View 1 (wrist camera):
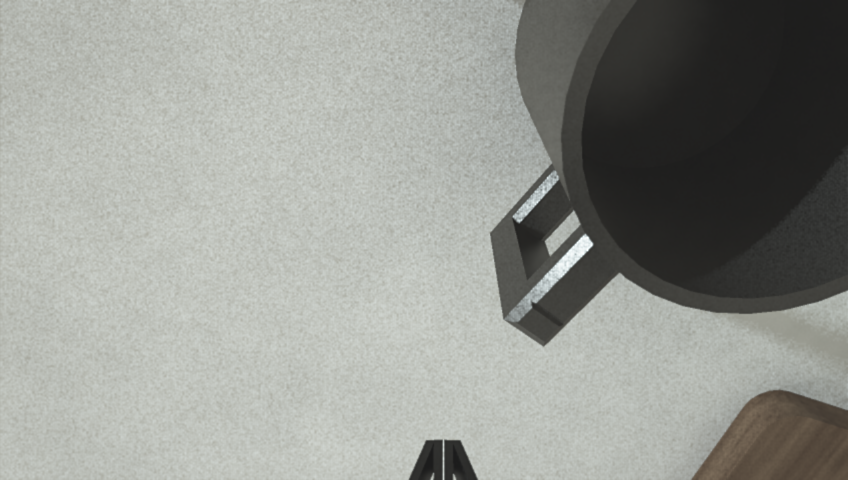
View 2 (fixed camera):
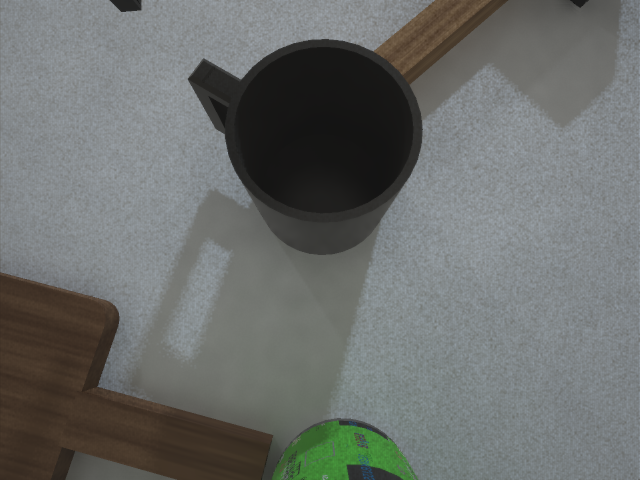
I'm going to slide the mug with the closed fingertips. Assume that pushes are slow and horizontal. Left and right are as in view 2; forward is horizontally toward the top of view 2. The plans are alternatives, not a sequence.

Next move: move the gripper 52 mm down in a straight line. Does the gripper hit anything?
No

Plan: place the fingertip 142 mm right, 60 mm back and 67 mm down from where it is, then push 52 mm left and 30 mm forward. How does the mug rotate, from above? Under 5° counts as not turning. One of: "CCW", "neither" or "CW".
CCW

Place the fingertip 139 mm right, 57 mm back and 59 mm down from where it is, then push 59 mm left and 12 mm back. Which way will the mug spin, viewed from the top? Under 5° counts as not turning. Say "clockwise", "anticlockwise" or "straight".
clockwise

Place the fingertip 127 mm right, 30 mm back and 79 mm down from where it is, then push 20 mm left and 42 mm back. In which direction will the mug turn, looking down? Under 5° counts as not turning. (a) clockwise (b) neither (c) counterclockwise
a

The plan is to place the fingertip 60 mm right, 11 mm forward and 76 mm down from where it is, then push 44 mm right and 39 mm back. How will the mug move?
It slides, and turns clockwise by about 50° (seen from above).

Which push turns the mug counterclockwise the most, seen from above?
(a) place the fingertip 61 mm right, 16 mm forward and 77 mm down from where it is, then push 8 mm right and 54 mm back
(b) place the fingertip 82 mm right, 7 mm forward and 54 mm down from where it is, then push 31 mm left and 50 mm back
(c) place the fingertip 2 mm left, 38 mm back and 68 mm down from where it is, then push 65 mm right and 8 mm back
(b)
